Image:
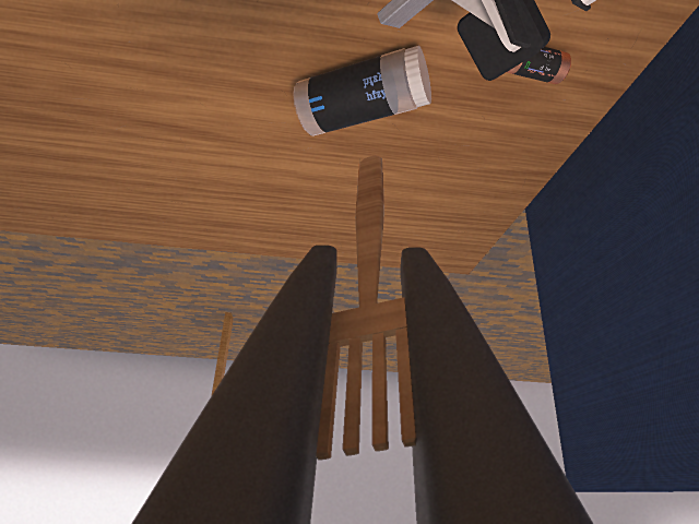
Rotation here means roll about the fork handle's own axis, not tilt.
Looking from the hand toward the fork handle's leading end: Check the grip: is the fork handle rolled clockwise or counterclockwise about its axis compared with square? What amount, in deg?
18° counterclockwise

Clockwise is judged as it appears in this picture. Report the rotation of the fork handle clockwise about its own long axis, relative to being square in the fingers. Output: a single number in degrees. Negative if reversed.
-18

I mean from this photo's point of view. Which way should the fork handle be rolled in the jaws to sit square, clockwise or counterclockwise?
clockwise

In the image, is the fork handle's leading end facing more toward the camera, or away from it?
away
